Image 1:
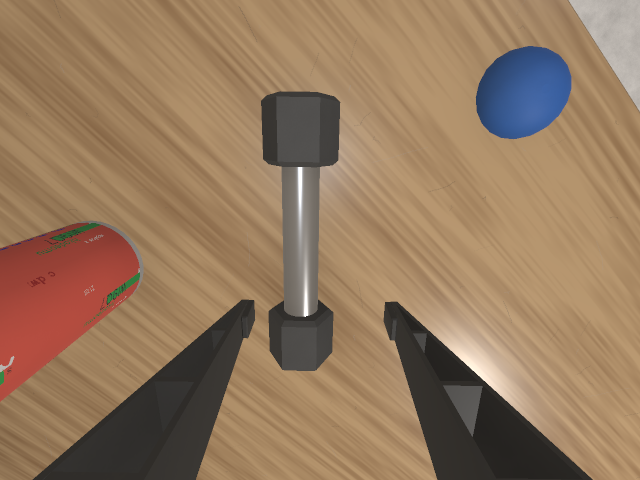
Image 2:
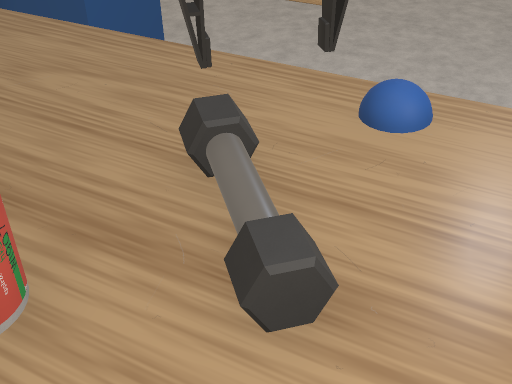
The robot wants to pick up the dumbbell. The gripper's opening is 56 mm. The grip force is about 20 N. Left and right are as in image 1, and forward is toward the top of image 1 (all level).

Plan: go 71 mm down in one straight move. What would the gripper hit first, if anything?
Nothing
